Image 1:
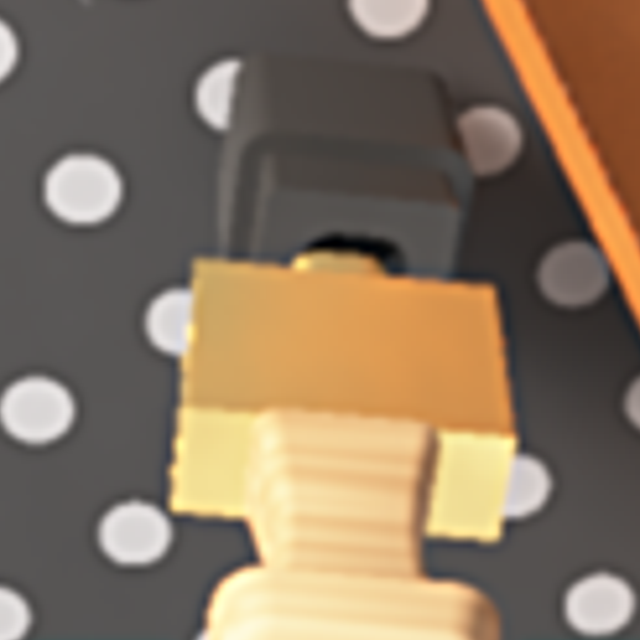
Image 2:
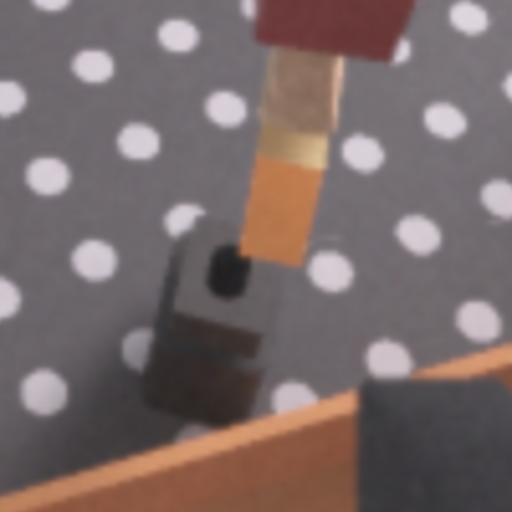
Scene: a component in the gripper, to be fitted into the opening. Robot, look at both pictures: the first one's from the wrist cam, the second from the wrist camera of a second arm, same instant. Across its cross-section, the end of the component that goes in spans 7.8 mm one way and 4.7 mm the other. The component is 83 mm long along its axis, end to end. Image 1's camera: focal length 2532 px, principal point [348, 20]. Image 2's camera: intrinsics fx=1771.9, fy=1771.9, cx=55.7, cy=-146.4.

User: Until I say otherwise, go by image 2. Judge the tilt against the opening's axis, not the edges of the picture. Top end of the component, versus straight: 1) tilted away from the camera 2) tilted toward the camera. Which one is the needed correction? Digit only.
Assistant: 2
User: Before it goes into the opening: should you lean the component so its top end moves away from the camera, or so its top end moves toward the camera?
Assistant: toward
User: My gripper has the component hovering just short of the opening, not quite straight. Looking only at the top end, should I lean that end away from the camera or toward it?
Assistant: Toward the camera.
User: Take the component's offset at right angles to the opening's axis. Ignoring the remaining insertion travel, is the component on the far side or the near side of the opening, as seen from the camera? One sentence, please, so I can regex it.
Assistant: It is on the far side.
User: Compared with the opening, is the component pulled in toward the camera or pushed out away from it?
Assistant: Pushed out
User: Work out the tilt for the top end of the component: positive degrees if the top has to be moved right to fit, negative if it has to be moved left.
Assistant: +4°
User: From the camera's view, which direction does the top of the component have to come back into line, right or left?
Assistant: Right
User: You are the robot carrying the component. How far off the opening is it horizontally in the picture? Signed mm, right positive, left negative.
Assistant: +4.0 mm
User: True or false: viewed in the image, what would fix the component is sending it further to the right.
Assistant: False
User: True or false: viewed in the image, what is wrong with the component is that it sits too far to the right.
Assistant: True
